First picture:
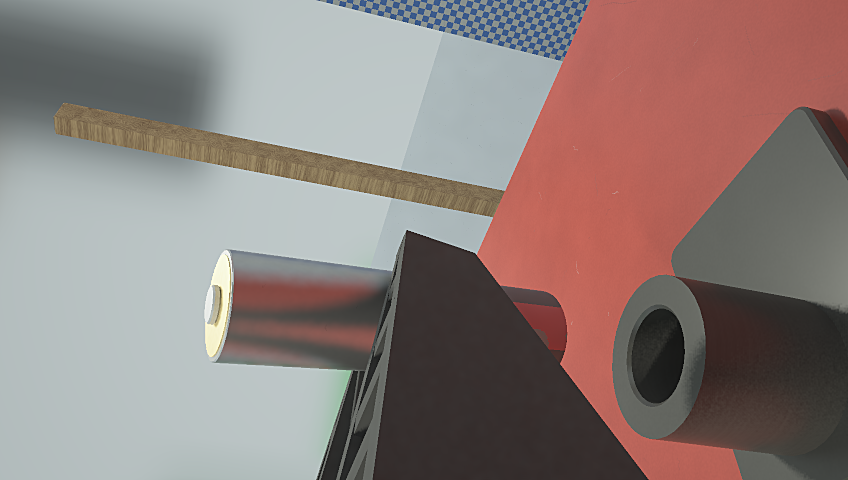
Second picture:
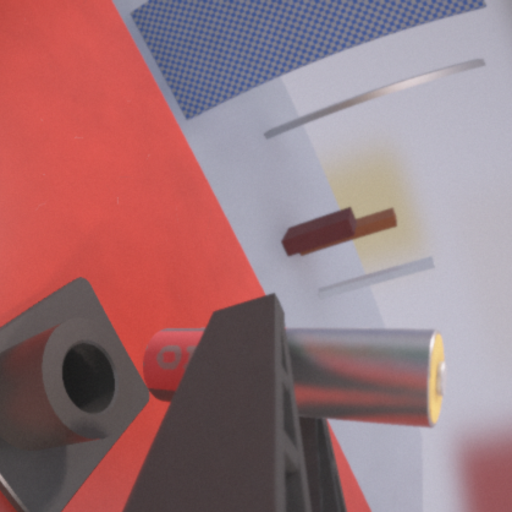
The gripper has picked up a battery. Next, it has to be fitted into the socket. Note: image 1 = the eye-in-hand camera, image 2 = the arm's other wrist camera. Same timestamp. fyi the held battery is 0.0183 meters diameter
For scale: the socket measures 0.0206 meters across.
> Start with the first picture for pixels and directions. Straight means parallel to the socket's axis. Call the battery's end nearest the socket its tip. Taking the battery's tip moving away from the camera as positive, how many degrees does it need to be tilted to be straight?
-15°
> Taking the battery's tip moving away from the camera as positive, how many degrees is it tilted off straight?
15°
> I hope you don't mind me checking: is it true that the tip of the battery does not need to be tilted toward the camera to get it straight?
No
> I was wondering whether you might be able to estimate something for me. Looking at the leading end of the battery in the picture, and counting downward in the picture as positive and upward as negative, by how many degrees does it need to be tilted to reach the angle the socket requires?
+3°
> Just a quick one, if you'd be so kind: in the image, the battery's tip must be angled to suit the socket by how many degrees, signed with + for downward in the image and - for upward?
+3°
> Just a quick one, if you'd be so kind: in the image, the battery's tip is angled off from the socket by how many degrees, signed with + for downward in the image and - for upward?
-3°
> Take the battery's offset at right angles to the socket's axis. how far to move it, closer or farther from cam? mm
farther, 2.7 mm
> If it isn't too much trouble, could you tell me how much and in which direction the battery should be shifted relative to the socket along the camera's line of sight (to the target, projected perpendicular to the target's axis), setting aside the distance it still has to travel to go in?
2.7 mm away from the camera
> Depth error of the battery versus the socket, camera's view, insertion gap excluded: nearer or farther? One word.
nearer
